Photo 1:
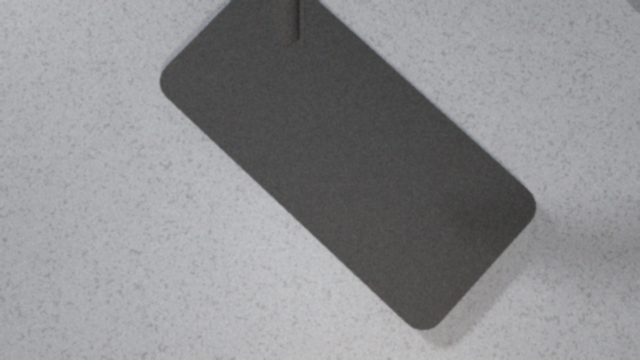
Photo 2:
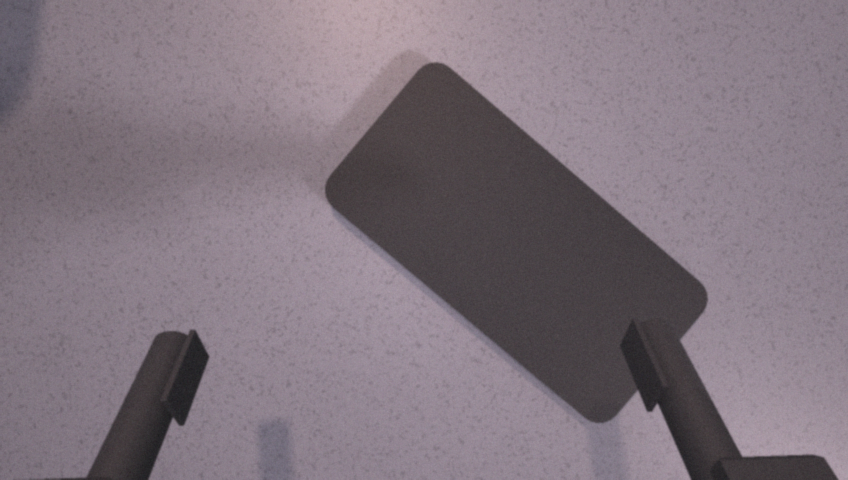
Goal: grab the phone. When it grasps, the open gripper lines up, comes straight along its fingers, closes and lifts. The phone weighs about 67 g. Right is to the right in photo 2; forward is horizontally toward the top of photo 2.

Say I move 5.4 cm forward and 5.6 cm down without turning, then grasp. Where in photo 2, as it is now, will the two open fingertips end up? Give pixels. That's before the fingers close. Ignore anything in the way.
(269, 161) and (560, 156)

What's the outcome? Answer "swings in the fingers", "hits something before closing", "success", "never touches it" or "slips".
hits something before closing

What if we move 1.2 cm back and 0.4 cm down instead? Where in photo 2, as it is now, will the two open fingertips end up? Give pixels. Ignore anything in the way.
(210, 385) and (617, 374)

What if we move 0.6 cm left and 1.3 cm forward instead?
(180, 293) and (604, 283)

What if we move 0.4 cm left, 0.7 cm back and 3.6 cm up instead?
(93, 428) and (691, 410)
